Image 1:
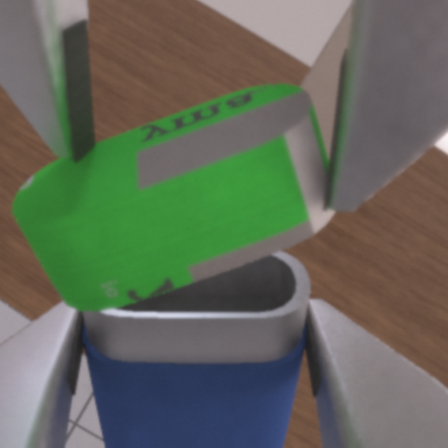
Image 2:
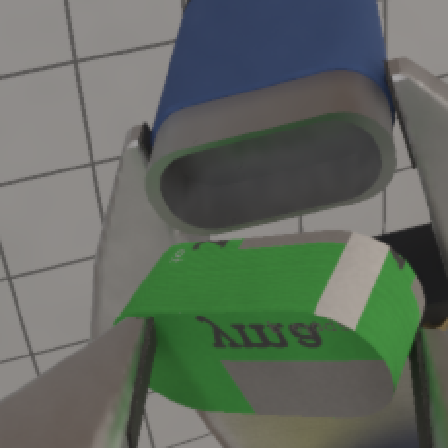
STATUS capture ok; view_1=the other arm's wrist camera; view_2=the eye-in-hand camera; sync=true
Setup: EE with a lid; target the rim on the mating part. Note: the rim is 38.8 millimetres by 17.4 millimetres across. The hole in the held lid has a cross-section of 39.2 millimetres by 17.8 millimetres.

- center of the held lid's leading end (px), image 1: (194, 238)
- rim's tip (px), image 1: (194, 280)
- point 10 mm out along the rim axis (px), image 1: (195, 234)
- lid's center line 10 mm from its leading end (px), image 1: (169, 179)
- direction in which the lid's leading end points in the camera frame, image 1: [0.33, 0.88, 0.34]
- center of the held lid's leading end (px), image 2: (283, 289)
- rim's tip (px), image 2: (268, 177)
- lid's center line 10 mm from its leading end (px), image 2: (255, 340)
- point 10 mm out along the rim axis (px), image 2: (266, 222)
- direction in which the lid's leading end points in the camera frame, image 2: [0.35, -0.47, 0.81]
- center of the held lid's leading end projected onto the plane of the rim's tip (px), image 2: (285, 216)
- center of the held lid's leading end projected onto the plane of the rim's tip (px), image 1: (194, 315)
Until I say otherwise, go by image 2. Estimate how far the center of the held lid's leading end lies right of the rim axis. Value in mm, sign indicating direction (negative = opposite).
2.7
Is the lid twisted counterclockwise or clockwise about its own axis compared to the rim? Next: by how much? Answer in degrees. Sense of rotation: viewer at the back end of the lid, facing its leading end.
counterclockwise, 8°
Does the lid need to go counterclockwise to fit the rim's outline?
No
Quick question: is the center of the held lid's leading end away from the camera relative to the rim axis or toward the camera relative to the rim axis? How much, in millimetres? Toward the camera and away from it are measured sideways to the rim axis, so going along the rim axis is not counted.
away, 7.7 mm
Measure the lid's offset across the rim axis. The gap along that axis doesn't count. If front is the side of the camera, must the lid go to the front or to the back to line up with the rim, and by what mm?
To the front, 7.7 mm.
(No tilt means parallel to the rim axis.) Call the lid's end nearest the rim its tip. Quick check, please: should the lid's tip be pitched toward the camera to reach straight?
No
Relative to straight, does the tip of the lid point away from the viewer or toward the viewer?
toward
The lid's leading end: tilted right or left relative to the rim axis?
right
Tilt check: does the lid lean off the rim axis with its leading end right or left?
right
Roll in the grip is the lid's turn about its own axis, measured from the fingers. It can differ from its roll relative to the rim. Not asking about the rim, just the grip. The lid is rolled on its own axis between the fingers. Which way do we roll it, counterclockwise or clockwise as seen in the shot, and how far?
Clockwise, 27°
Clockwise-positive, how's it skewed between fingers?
-27°
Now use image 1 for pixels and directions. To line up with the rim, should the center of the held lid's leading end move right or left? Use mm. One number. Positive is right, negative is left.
0.0
